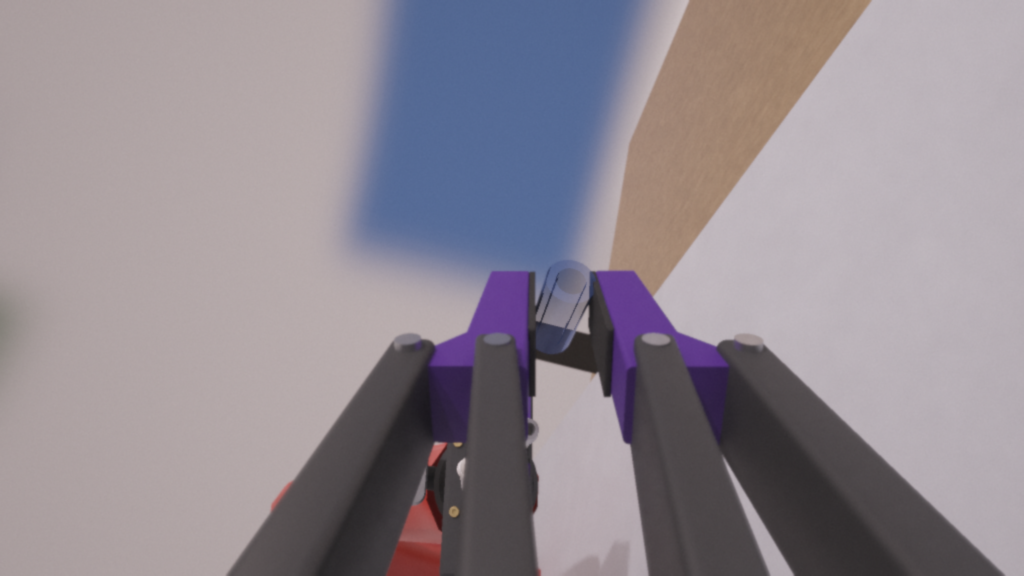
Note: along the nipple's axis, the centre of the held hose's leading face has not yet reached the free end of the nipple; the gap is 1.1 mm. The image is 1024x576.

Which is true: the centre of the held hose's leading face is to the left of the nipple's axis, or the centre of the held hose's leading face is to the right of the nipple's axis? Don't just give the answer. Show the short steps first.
Leading end at (549, 334), nipple at (529, 429)
Gap along the axis ≈ 1.1 mm
Pushed straight on, it lands at (548, 335)
Its miss has a component of 20.9 px right
Scale that way ≈ 3.68 px/mm
Offset = 20.9 / 3.68 = 5.7 mm
So: Right
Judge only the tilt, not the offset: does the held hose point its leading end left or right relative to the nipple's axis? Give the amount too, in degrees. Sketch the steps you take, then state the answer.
Leading end at (549, 334)
20 mm back along its center line: (564, 297)
If it were straight, that would be at (571, 309)
The difference has a component of 6.1 px left
At about 4.0 px/mm, that's 6.1 / 4.0 = 1.5 mm
Its tail end leans asin(1.5 / 20) = 4° that way, so its leading end points right
So: Right, 4°
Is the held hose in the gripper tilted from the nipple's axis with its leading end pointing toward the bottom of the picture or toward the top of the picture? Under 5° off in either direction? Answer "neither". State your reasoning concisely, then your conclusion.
Leading end at (549, 334)
20 mm back along its center line: (564, 297)
If it were straight, that would be at (571, 309)
The difference has a component of 12.1 px toward the top of the picture
At about 3.88 px/mm, that's 12.1 / 3.88 = 3.1 mm
Its tail end leans asin(3.1 / 20) = 9° that way, so its leading end points toward the bottom of the picture
So: Down
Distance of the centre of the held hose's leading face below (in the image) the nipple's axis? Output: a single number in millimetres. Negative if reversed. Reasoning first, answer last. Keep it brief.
Leading end at (549, 334), nipple at (529, 429)
Gap along the axis ≈ 1.1 mm
Pushed straight on, it lands at (548, 335)
Its miss has a component of 94.2 px toward the top of the picture
Scale that way ≈ 3.74 px/mm
Offset = 94.2 / 3.74 = 25.2 mm
So: -25.2
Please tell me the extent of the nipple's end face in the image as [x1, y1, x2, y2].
[519, 418, 539, 439]
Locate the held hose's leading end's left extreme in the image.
(527, 333)
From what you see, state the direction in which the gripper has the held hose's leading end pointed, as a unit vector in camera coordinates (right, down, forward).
[-0.13, 0.52, 0.84]
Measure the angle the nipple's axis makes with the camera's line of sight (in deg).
16°
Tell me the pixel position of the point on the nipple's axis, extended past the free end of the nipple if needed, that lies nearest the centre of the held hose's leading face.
(530, 428)
